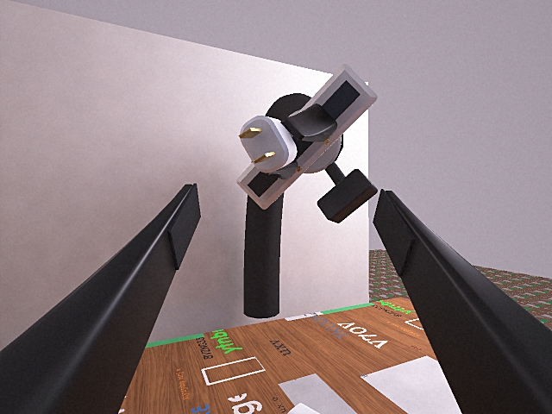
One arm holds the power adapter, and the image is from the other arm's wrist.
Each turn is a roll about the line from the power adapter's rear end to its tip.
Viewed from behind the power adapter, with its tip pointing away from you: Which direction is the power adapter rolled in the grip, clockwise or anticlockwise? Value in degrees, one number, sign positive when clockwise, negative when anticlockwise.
-14.9
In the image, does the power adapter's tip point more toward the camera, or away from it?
Toward
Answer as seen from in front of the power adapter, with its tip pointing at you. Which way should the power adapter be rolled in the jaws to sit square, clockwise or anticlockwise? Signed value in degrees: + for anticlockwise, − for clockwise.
+14.9
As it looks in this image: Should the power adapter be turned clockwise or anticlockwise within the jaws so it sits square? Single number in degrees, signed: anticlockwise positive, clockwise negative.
+14.9
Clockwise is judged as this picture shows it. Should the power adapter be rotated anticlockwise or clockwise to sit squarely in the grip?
Anticlockwise
